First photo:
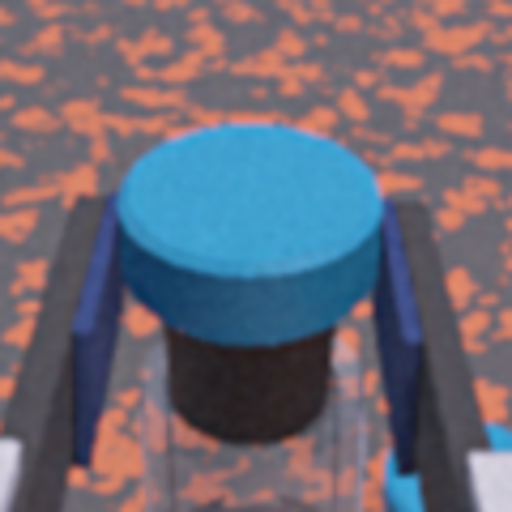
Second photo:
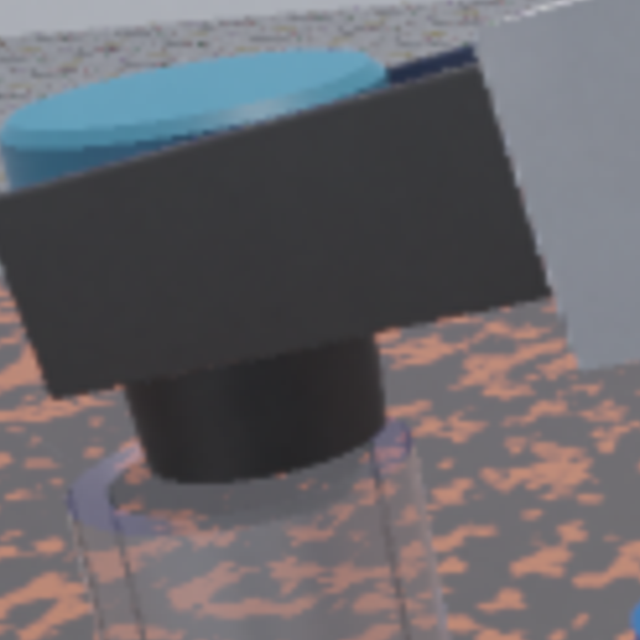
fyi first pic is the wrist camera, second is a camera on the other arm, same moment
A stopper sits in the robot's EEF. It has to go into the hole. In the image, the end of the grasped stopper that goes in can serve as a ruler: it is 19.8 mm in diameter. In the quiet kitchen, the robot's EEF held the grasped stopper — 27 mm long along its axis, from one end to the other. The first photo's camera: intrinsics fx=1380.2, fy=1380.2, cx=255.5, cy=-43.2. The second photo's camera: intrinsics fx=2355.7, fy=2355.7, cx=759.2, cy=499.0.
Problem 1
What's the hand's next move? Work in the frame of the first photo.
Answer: Move the stopper 3 mm farther from the camera. Then push it straight in.
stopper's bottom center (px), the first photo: (249,388)
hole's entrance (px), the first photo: (251,383)
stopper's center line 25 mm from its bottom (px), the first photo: (250,201)
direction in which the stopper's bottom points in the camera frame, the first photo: [0.00, 0.91, 0.41]
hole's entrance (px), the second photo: (241,467)
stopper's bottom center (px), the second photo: (268,440)
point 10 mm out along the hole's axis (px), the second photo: (215,342)
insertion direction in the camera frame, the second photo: [0.12, 0.92, 0.37]
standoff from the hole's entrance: 2 mm
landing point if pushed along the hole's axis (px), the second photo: (274,470)
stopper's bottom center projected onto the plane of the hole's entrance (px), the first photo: (249,404)
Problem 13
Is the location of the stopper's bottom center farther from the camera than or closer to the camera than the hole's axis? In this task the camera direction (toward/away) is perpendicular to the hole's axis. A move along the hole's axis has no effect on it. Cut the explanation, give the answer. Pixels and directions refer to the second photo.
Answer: closer
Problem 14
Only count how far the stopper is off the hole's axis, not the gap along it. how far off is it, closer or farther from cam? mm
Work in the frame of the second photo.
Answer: closer, 2 mm
